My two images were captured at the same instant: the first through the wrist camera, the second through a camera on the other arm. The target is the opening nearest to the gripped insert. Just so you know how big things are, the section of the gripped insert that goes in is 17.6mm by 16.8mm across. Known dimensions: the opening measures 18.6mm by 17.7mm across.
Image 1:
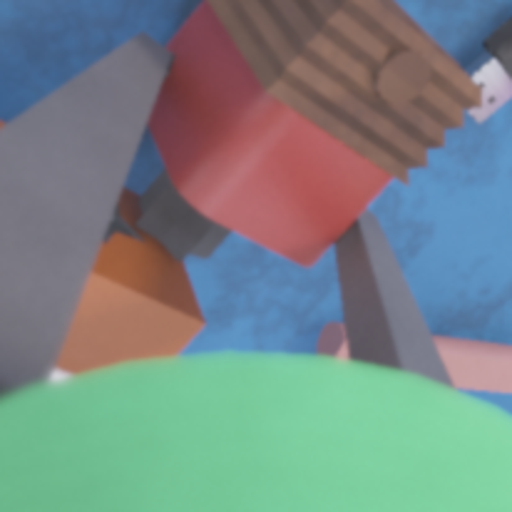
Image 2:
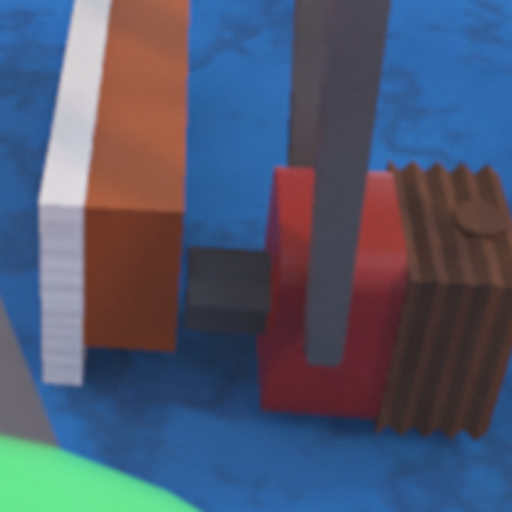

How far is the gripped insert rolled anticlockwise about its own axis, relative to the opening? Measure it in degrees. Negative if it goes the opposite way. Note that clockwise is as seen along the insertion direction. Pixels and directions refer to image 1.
2
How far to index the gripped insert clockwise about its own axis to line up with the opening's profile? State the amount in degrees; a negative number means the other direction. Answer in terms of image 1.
2
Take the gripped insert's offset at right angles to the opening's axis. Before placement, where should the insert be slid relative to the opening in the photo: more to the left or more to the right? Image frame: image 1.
It should be slid more to the left.
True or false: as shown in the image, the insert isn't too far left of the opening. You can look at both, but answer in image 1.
True
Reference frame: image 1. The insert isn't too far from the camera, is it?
Yes, it is.
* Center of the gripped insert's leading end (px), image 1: (167, 234)
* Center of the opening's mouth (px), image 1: (95, 208)
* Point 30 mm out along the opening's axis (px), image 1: (200, 85)
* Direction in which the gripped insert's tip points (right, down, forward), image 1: [-0.66, 0.72, 0.19]
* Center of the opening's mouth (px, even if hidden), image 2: (179, 237)
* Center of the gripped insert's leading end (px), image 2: (187, 284)
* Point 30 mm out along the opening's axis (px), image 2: (322, 245)
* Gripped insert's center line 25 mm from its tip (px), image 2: (311, 292)
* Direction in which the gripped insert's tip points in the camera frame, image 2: [-0.99, -0.05, 0.12]
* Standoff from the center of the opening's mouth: 2 mm
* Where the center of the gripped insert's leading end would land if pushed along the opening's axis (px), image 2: (178, 284)
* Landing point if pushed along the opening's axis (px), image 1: (161, 241)
